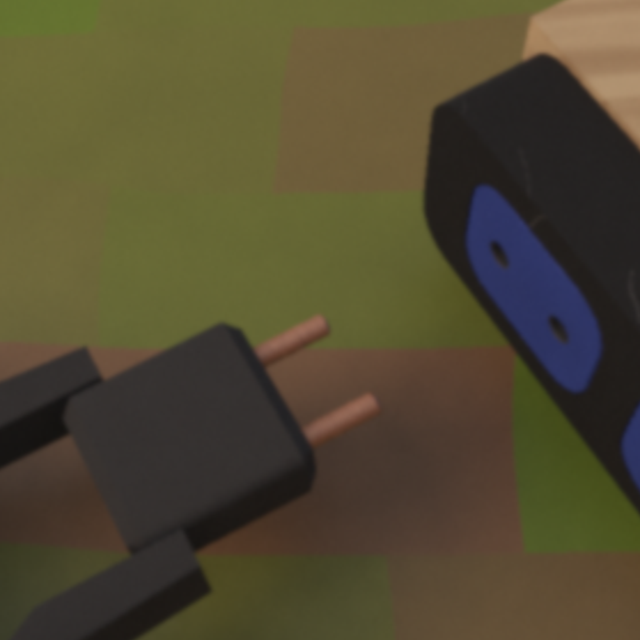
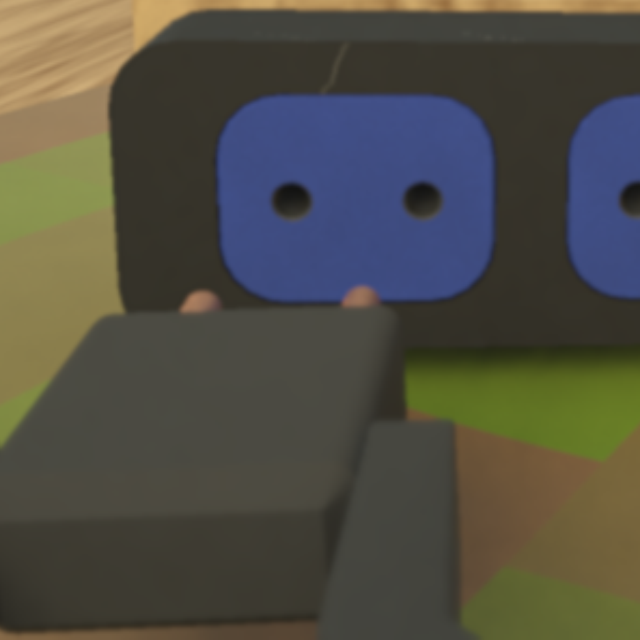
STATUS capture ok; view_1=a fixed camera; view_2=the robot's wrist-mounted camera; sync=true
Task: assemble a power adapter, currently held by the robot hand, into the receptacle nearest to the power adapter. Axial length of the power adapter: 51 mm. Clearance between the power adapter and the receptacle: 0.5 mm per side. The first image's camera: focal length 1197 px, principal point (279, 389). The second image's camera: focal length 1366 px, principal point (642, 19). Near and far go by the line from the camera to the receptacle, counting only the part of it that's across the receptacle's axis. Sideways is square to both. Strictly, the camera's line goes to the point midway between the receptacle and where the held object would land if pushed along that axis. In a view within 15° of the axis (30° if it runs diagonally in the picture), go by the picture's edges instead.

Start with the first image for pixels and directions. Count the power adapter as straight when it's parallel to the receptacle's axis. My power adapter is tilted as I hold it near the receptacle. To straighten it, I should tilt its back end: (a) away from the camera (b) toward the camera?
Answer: b
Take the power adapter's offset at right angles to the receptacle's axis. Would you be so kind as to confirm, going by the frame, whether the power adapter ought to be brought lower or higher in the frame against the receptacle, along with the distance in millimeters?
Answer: Lower, 4 mm
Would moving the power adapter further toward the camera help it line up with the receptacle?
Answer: Yes
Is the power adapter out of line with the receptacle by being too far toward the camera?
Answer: No
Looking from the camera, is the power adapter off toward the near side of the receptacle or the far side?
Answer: Far side
